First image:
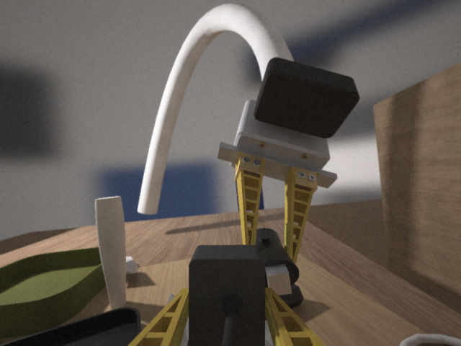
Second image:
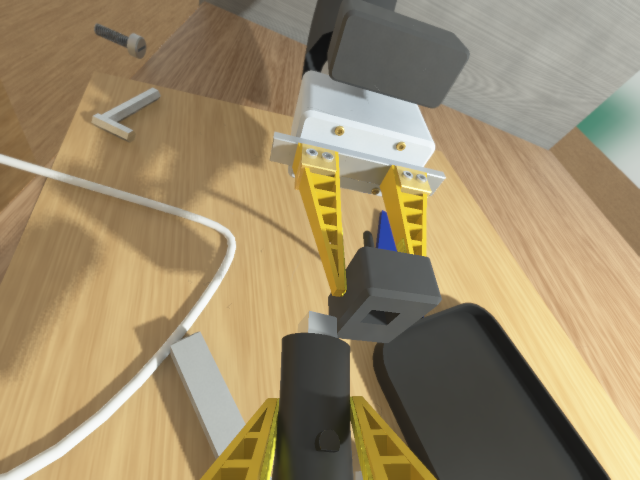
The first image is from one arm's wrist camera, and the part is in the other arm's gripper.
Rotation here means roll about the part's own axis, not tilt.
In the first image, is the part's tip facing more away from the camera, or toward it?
toward
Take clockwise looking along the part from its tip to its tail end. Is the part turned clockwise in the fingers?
no
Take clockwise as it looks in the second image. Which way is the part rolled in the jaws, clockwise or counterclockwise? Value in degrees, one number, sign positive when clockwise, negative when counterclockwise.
23.5
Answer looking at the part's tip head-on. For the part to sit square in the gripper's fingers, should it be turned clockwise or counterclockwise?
clockwise
